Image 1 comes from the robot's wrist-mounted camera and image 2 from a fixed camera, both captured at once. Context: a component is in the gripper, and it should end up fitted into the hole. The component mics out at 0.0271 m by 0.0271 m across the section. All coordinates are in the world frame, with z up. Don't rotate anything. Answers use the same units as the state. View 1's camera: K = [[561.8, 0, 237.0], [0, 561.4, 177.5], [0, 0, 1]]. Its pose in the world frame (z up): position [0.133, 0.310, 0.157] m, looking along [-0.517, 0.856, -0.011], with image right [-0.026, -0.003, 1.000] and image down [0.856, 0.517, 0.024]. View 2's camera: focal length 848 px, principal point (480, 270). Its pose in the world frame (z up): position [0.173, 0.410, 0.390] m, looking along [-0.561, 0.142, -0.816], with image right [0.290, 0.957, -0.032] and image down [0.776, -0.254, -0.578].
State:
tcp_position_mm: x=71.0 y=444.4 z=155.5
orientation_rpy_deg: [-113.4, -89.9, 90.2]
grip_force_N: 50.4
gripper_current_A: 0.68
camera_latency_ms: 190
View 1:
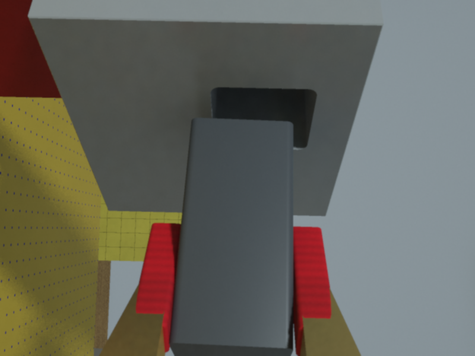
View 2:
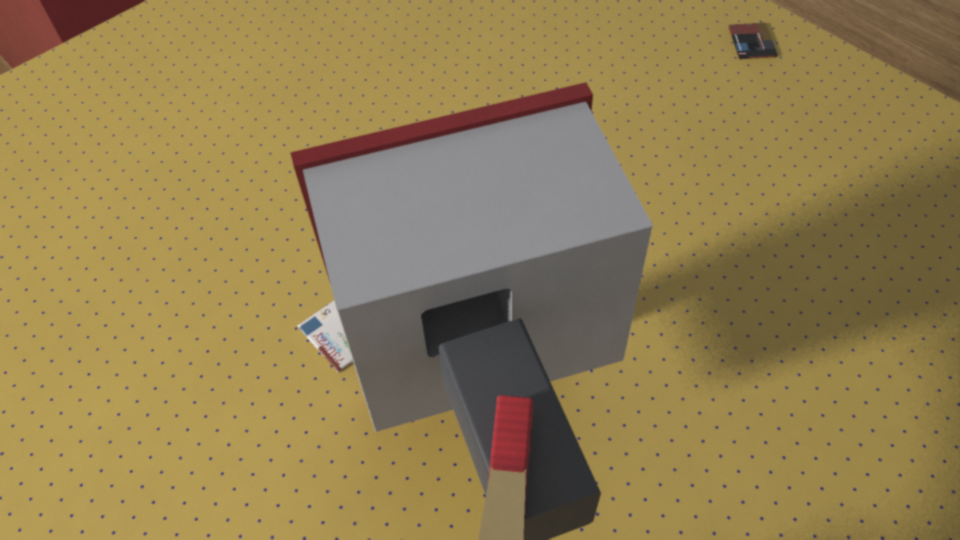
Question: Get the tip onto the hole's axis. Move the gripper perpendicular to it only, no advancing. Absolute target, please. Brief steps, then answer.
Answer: Now at x=71.0 y=444.4 z=155.5
Move by x=0.0 y=-1.8 z=5.6
x: 71.0 + 0.0 = 71.0
y: 444.4 - 1.8 = 442.6
z: 155.5 + 5.6 = 161.1
Final answer: x=71.0 y=442.6 z=161.1

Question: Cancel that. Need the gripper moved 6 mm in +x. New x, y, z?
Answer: x=77.0 y=444.4 z=155.5
